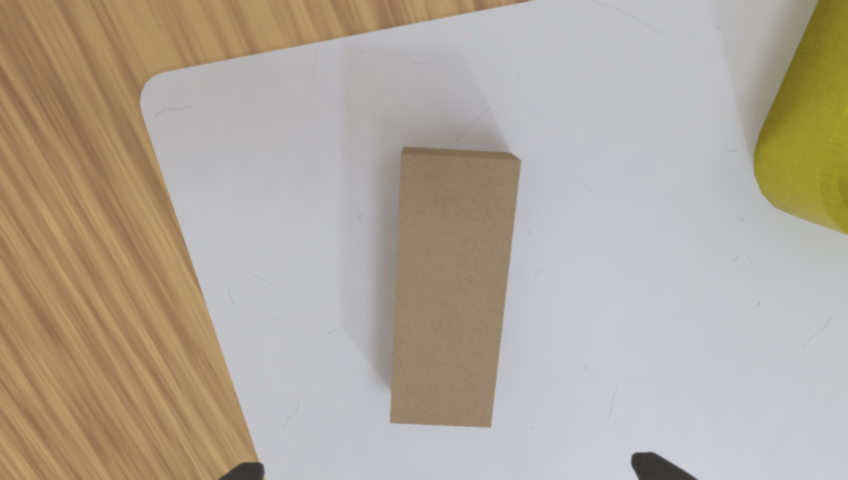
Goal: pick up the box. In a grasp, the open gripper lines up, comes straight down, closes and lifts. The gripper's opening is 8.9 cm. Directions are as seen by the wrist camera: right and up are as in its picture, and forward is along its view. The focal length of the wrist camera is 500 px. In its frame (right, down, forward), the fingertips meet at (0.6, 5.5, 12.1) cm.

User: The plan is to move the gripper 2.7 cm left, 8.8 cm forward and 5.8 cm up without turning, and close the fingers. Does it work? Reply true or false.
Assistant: false

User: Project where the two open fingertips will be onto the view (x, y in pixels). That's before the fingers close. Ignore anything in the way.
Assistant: (266, 233) and (478, 227)

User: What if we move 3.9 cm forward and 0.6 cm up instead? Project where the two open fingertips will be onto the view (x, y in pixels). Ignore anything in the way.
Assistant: (303, 393) and (580, 385)

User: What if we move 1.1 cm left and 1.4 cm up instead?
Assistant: (220, 410) and (586, 401)
